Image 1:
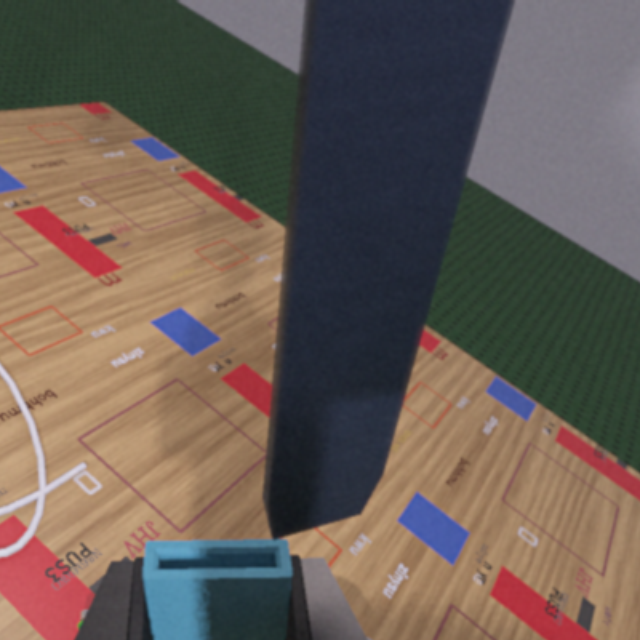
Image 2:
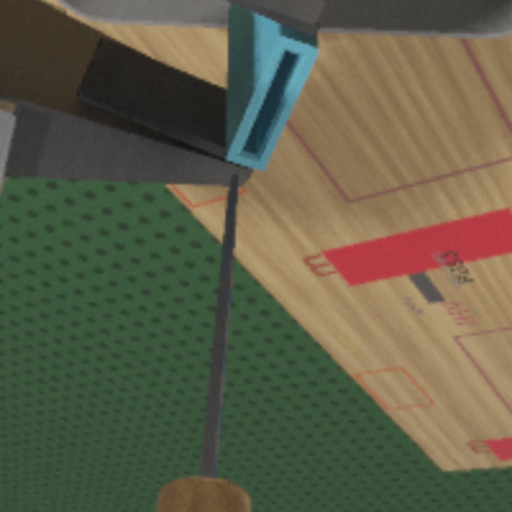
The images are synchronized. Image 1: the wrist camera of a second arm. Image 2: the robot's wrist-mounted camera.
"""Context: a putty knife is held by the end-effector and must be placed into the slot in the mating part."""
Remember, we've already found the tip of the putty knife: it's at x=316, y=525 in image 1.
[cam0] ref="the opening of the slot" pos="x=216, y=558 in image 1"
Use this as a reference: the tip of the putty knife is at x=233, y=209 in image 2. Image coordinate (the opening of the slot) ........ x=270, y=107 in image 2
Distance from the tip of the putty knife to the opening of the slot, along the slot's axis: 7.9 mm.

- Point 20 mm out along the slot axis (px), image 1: x=214, y=456
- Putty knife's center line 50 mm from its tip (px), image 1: x=387, y=139
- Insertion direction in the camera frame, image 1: [0.04, 0.77, 0.64]
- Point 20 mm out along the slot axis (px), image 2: x=273, y=186
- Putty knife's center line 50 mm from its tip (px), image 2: x=211, y=447
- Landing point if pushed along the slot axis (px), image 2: x=233, y=179
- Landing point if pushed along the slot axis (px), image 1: x=311, y=562
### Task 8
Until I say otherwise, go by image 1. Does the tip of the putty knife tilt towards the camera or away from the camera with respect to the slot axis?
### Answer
Away
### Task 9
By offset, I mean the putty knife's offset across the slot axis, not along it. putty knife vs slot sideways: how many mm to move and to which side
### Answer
13.2 mm, left
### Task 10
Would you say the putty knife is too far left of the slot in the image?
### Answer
No
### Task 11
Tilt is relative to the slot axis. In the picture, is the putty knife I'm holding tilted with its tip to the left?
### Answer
Yes
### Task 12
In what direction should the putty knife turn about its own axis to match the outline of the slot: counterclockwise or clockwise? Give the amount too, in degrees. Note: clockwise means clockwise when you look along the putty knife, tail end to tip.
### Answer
Clockwise, 19 deg
